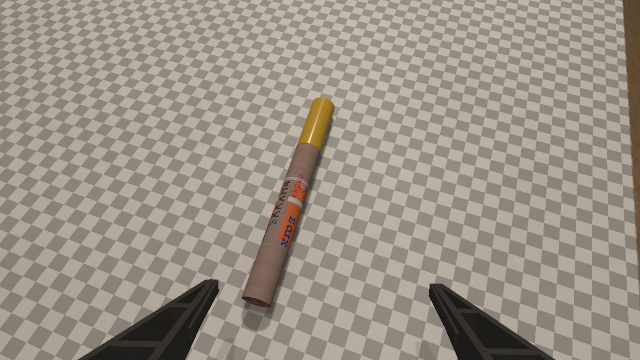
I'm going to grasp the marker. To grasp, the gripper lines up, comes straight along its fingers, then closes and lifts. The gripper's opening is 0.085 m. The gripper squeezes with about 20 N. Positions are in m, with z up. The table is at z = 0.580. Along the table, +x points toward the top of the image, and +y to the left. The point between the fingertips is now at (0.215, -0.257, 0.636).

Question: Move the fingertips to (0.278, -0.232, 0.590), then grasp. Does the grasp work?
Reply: Yes

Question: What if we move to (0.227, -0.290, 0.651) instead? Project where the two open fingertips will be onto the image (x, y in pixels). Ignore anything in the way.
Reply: (298, 241) and (518, 245)

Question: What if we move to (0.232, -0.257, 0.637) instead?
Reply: (223, 244) and (423, 247)

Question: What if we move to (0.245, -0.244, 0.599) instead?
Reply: (217, 248) and (379, 251)

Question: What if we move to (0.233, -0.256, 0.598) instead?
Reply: (237, 273) and (403, 276)
